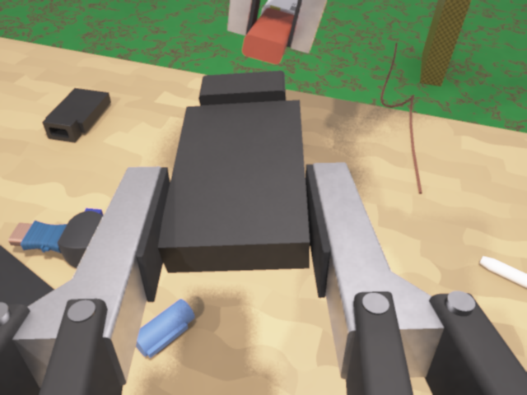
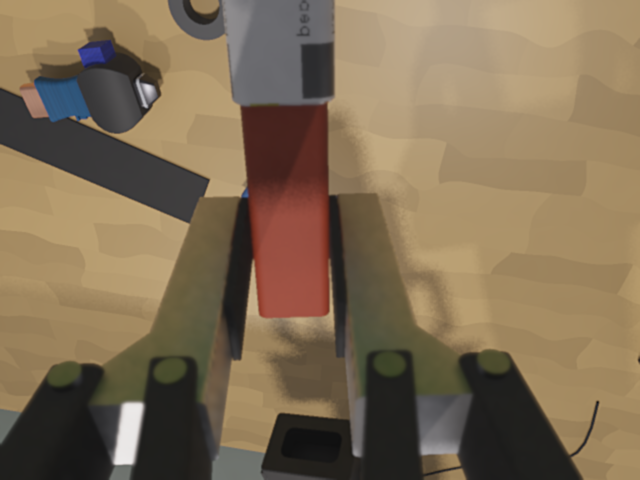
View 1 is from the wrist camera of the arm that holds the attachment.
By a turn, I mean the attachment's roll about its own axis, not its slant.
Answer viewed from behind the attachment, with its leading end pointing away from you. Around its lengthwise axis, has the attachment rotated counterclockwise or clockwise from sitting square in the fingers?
Counterclockwise

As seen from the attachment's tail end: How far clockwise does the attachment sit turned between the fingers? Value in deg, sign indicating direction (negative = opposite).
-4
